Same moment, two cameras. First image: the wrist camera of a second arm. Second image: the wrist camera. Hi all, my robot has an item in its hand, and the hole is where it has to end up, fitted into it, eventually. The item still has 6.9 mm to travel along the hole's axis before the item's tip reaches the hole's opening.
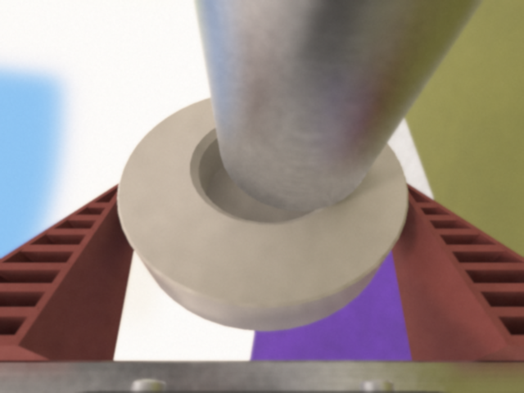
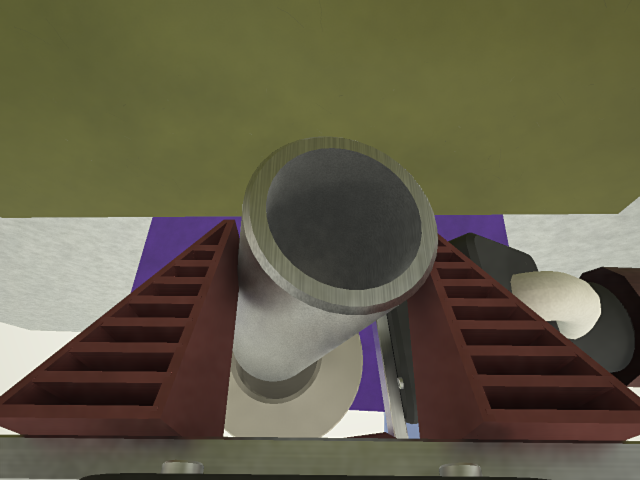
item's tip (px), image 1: (294, 141)
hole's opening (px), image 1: (268, 160)
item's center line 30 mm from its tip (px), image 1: (316, 37)
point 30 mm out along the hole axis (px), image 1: (270, 52)
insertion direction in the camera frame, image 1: [0.00, 0.64, 0.77]
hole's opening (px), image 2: (276, 353)
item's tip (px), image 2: (274, 336)
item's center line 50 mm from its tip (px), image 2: (292, 305)
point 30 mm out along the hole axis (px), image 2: (267, 344)
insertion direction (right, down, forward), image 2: [0.00, 0.40, 0.91]
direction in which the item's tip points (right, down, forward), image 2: [-0.23, 0.44, 0.87]
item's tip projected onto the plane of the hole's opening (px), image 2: (276, 338)
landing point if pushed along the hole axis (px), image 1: (292, 161)
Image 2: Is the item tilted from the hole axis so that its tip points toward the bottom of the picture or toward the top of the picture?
down
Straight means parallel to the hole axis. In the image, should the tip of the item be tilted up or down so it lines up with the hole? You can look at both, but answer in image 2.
up
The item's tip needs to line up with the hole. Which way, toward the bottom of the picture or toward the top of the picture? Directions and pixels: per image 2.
down
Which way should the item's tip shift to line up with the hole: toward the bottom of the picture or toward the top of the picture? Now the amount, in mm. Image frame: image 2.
down, 6.8 mm
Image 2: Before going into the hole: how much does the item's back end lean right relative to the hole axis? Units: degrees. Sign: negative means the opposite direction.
13.3
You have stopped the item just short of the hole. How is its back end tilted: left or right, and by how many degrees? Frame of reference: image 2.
Right, 13.3°
